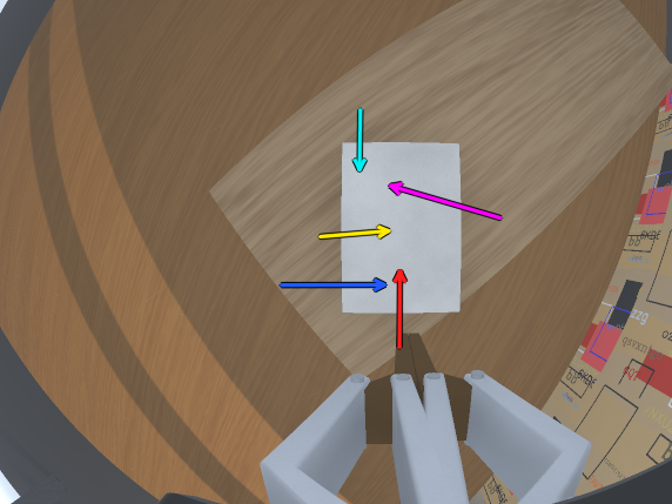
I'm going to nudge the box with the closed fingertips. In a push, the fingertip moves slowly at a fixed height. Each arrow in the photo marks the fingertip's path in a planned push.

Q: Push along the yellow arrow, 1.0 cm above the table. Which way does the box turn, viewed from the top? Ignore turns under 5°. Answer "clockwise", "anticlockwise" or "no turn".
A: no turn
